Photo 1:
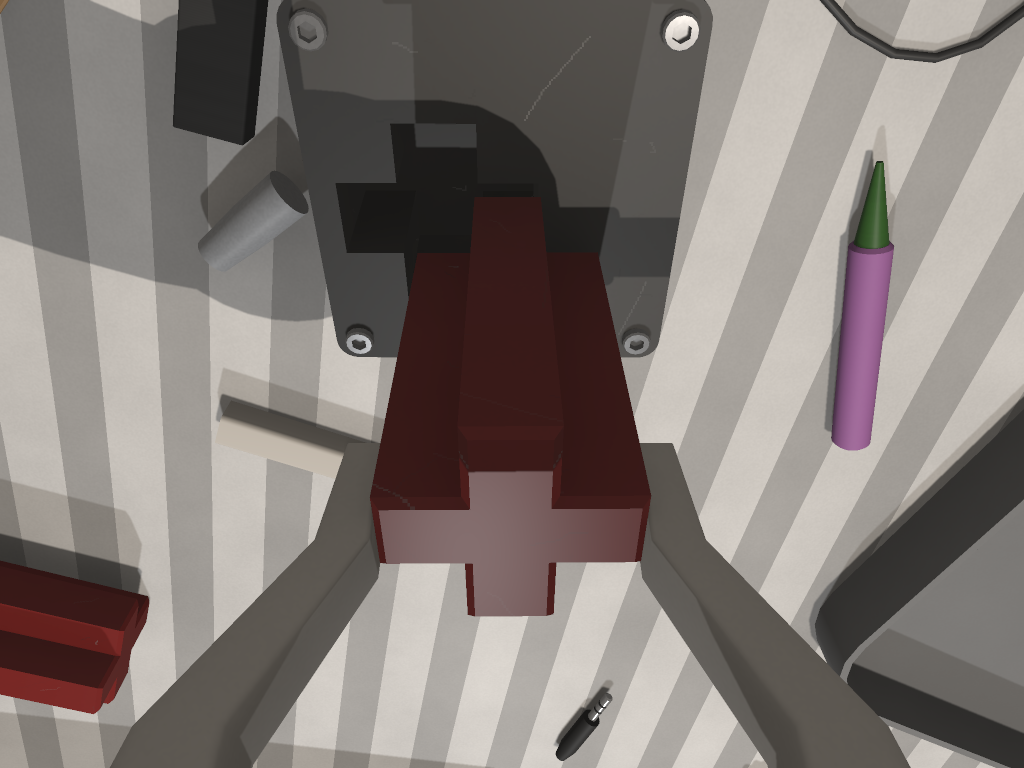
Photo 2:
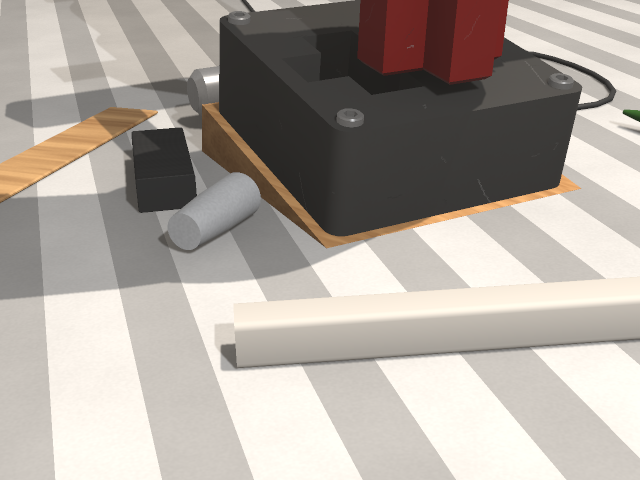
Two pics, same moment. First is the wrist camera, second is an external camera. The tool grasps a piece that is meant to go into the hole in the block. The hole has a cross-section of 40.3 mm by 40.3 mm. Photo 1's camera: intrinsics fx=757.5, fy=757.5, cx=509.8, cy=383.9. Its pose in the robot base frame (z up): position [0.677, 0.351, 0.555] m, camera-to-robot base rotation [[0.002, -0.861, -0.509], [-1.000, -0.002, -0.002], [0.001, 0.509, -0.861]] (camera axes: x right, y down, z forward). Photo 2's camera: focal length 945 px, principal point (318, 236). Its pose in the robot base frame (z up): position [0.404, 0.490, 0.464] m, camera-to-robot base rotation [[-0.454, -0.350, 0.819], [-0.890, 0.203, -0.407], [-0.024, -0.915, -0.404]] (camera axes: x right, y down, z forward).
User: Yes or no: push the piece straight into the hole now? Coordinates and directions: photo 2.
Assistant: No. Tilt the piece's tail end 2 deg right and 4 deg towards the camera, pivoting on its leading end. Move the piece 18.5 mm left and 2.6 mm away from the camera. Then push it straight in.
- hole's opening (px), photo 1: (439, 219)
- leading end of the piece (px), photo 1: (507, 277)
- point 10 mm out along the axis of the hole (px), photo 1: (435, 245)
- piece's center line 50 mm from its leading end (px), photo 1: (509, 428)
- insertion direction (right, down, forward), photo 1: [0.00, -0.66, 0.75]
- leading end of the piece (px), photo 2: (429, 61)
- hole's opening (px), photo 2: (360, 60)
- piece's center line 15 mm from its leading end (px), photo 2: (434, 5)
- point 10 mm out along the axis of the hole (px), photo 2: (364, 25)
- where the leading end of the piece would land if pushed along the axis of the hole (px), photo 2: (428, 71)
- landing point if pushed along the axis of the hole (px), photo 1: (507, 270)
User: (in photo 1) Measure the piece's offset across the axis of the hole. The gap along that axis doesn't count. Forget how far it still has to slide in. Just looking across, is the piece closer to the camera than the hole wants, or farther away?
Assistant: farther away
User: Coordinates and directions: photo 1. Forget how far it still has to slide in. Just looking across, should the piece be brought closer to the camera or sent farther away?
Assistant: closer
